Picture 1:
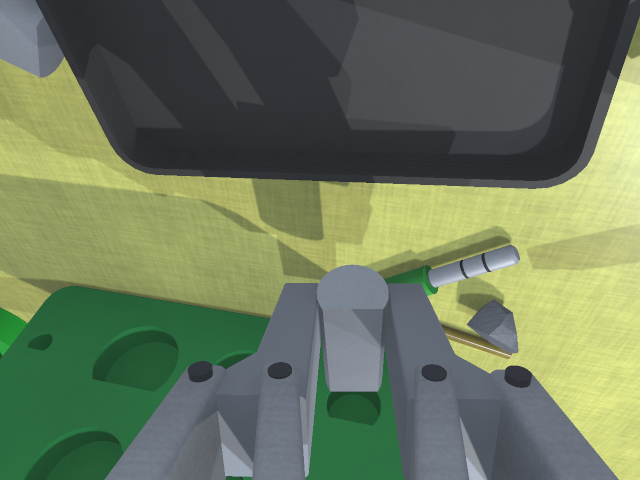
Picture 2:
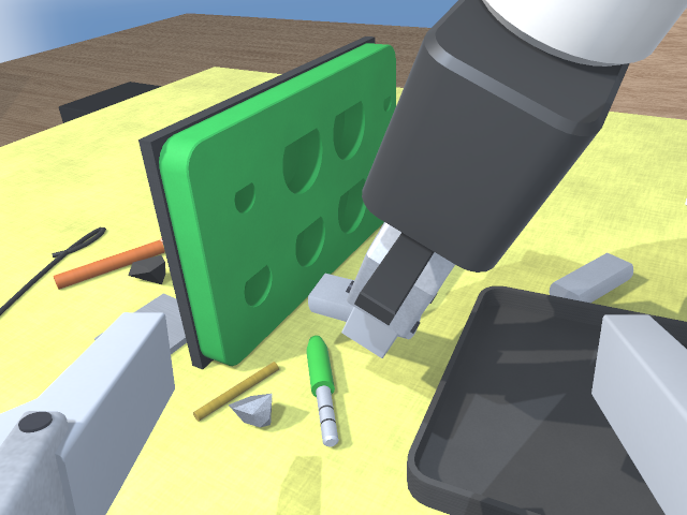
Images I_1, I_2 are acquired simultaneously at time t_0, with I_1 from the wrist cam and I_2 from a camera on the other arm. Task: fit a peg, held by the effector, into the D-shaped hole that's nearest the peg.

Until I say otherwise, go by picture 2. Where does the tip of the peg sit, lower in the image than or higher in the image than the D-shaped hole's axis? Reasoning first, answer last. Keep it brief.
Tip at (319, 292), D-shaped hole at (258, 285)
Gap along the axis ≈ 34.6 mm
Pushed straight in, it lands at (256, 274)
Its miss has a component of 9.9 px toward the top of the picture
Scale that way ≈ 2.13 px/mm
Offset = 9.9 / 2.13 = 4.6 mm
So: Higher

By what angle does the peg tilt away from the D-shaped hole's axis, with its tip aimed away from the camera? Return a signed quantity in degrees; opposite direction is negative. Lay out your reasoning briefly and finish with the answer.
If it were straight, the peg would be seen about 62° from end-on
It's seen about 62° from end-on
Its back end leans 62 - 62 = 0°
So: 0

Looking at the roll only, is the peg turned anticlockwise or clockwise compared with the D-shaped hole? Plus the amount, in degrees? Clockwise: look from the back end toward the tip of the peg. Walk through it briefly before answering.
Across its tip, its midline runs from (308, 306) to (328, 279)
Matched to the D-shaped hole, that would run from (308, 303) to (329, 282)
So it's rolled about 10° anticlockwise
So: Anticlockwise, 10°

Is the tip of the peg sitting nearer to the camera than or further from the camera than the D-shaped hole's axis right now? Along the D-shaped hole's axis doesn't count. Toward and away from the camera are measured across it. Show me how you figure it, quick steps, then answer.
Picture 2: tip at (319, 292), D-shaped hole at (258, 285)
Picture 1: tip at (353, 376), D-shaped hole at (353, 404)
Let g be the gap along the axis, d the offset away from picture 2's camera, and s the offset downward in picture 2
s ≈ -4.6 mm
In picture 2 it looks 26.2 mm out along the axis: 0.84 g + 0.55 d + 0.01 s = 26.2
In picture 1 it looks -0.3 mm across the axis (right is positive): -0.66 d + 0.75 s = -0.3
Solving: g = 34.4 mm, d = -4.8 mm
So: Nearer

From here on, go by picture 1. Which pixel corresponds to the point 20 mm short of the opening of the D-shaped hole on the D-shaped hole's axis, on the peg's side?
(354, 379)

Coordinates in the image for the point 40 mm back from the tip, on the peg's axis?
(352, 303)

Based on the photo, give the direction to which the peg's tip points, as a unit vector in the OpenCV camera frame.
[0.06, 0.68, 0.73]

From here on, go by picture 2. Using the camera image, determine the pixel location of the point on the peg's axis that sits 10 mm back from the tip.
(338, 297)

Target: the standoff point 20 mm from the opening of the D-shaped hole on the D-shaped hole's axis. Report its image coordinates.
(293, 295)

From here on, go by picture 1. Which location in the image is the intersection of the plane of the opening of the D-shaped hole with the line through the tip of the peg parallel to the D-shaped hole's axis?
(352, 420)
